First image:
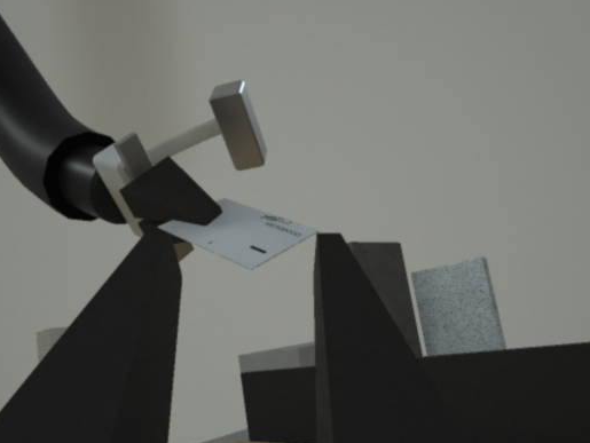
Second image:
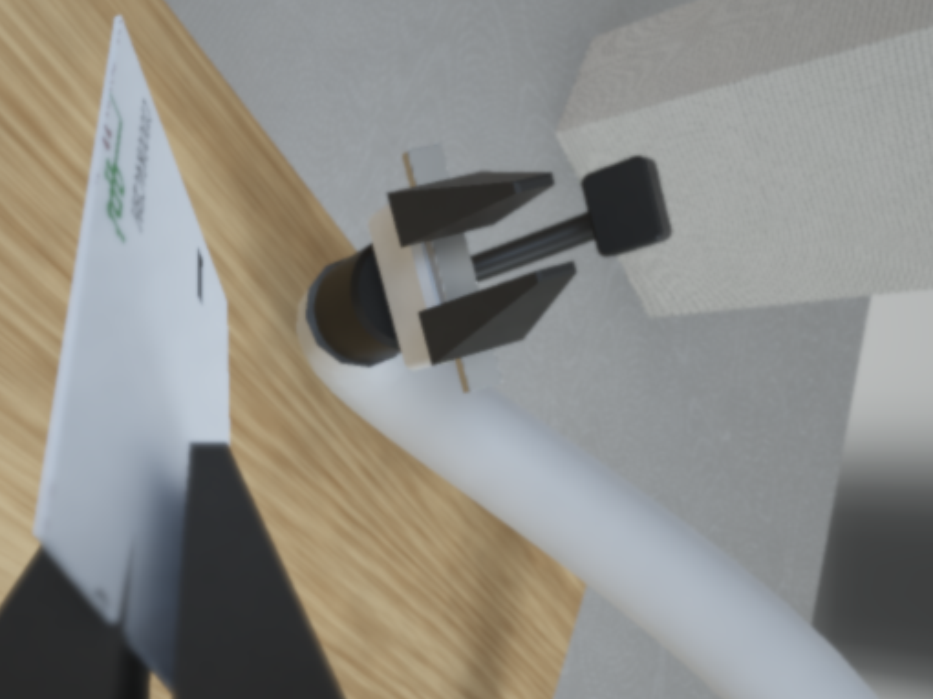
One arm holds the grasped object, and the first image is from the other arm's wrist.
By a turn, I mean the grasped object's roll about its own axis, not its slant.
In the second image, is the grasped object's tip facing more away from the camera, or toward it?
Away
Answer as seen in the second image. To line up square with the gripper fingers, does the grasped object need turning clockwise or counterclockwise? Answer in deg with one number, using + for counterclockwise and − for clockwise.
-15
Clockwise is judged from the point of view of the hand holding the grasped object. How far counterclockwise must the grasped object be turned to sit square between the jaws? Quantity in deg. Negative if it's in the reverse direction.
-15
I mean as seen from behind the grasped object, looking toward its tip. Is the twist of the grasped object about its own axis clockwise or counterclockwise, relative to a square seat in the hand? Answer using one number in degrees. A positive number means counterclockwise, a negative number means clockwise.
15
